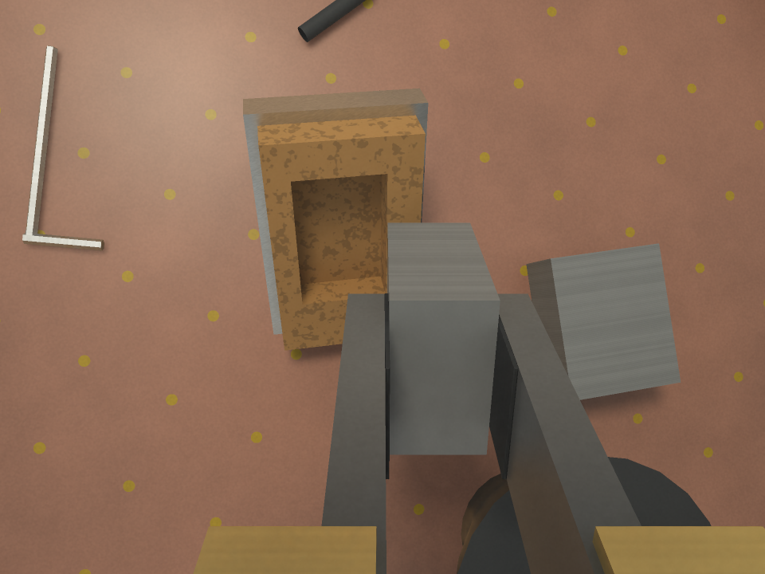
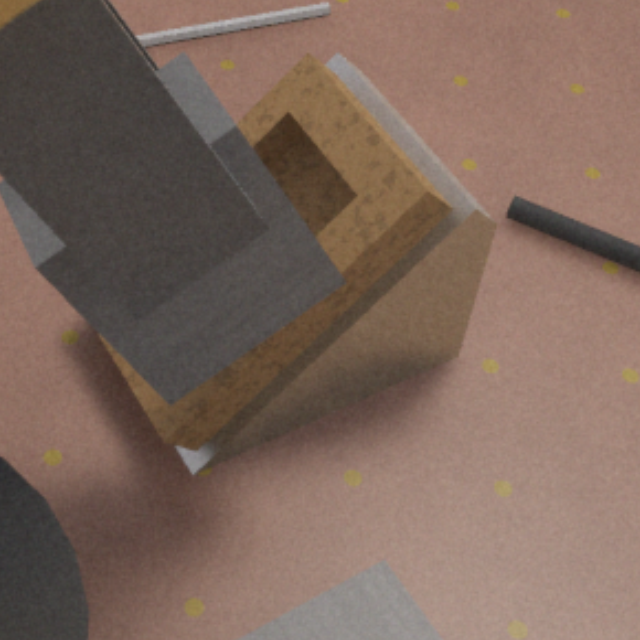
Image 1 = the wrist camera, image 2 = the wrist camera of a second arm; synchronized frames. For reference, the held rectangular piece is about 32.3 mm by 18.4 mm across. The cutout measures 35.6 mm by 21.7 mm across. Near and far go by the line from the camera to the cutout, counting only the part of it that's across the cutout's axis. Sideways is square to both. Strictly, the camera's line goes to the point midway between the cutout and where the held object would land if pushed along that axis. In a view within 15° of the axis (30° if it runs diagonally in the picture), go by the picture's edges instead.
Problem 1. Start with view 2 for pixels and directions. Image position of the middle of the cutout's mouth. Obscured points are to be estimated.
(247, 226)
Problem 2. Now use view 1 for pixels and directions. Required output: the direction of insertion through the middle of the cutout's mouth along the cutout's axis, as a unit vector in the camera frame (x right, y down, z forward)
[-0.17, -0.62, 0.77]
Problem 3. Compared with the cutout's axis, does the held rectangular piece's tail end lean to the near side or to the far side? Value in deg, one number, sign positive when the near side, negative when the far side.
16
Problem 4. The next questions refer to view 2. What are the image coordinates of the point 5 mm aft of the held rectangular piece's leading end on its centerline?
(220, 287)
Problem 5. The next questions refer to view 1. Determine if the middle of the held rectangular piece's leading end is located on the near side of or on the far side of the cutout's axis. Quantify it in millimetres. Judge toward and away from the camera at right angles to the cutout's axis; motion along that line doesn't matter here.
far side, 9.6 mm
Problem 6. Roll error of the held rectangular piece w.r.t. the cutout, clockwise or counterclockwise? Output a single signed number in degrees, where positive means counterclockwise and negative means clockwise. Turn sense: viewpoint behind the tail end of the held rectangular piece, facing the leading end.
-1
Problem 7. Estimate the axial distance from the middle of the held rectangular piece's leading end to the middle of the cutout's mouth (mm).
13.5 mm
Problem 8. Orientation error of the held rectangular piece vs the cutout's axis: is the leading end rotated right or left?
right
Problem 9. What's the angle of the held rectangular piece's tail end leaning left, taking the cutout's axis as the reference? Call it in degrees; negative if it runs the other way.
6
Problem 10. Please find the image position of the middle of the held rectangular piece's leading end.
(426, 288)
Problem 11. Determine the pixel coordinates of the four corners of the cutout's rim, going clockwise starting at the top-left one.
(290, 181), (387, 173), (385, 295), (302, 304)
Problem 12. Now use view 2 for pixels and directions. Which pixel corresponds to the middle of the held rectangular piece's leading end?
(234, 304)
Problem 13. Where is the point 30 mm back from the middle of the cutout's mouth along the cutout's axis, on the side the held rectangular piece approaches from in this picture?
(144, 170)
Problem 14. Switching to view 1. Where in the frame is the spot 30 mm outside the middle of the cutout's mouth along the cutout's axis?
(360, 326)
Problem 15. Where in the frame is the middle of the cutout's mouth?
(342, 243)
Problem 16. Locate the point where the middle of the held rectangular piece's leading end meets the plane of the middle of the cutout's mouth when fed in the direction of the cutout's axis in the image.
(414, 254)
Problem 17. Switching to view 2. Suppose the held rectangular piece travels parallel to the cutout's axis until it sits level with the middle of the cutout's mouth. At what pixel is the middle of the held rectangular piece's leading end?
(278, 324)
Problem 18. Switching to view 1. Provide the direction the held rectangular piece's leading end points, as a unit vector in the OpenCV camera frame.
[0.00, -0.42, 0.91]
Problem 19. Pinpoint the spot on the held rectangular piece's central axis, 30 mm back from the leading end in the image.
(436, 355)
